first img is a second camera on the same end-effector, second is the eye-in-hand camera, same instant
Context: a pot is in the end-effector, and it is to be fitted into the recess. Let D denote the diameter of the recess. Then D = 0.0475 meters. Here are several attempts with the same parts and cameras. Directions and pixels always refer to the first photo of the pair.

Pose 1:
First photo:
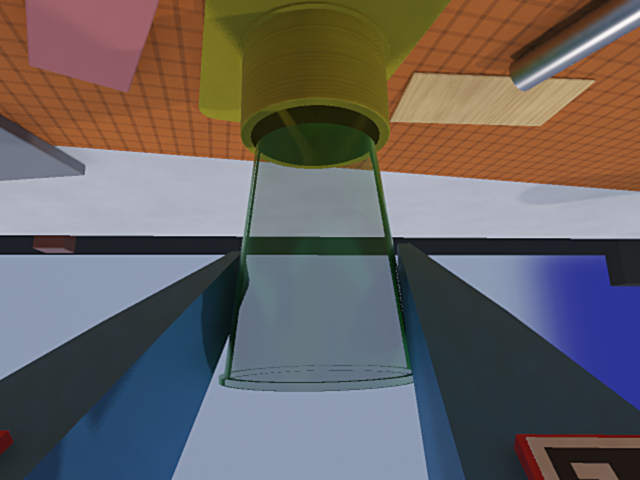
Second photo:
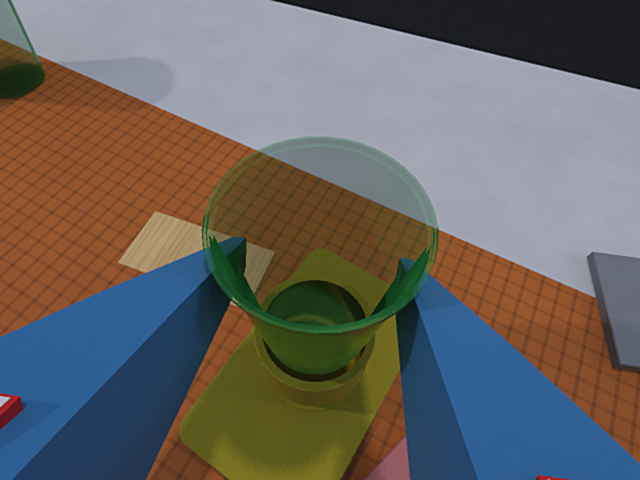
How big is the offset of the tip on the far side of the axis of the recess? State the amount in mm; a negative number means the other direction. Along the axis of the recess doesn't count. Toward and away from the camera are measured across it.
0.0

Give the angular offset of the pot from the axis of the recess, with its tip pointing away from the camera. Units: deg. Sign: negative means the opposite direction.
0

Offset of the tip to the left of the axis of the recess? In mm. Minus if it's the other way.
0.0
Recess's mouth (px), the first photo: (315, 140)
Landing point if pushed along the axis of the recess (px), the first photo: (315, 140)
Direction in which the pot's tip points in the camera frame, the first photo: [-0.02, -0.97, 0.23]

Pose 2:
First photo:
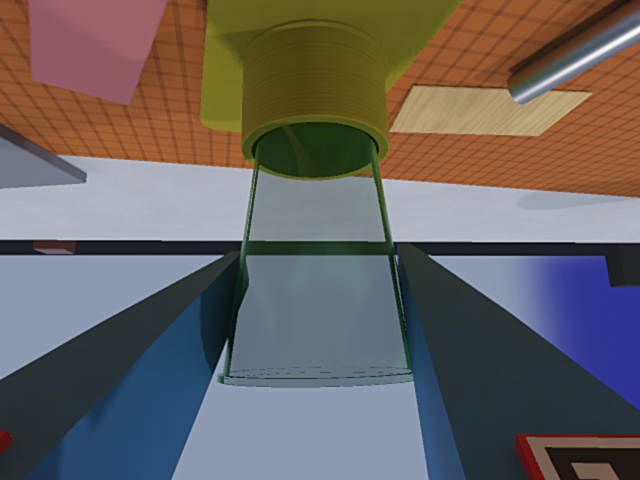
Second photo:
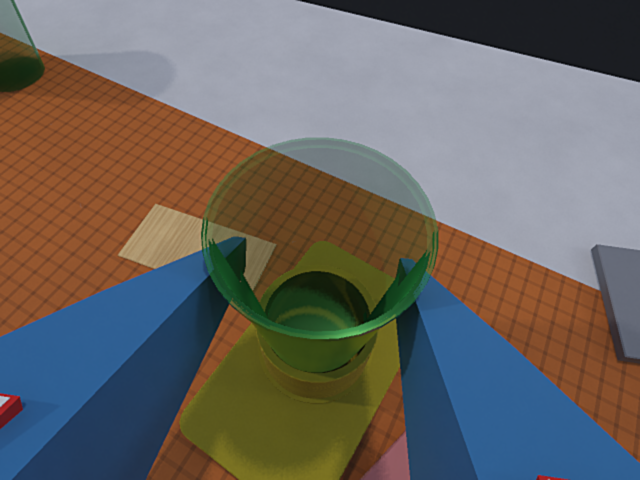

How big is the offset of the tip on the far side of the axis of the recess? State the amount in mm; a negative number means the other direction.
-1.6

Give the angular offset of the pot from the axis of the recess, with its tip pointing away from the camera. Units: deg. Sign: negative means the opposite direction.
2

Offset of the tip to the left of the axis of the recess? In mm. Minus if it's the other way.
-0.3
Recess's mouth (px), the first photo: (315, 153)
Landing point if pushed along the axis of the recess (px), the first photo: (316, 152)
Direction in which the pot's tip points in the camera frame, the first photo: [-0.02, -0.97, 0.25]
